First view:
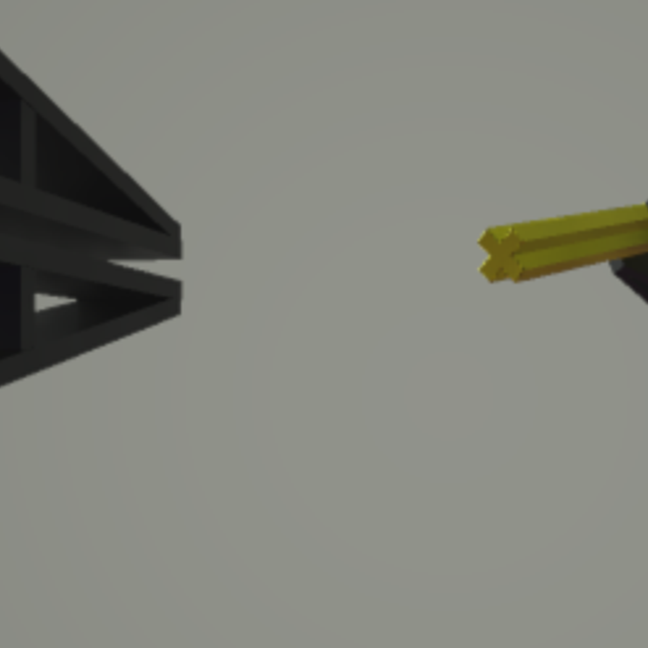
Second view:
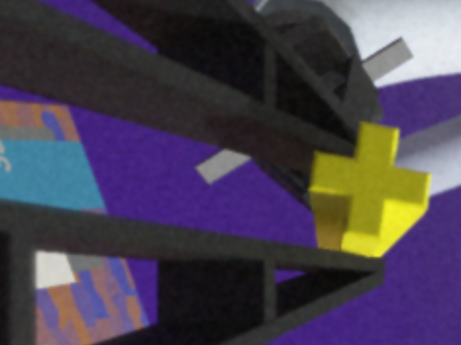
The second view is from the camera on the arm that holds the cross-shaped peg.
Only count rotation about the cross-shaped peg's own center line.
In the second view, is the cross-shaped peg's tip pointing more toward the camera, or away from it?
away
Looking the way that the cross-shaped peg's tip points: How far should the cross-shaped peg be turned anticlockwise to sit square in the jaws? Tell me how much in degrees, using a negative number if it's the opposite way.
8
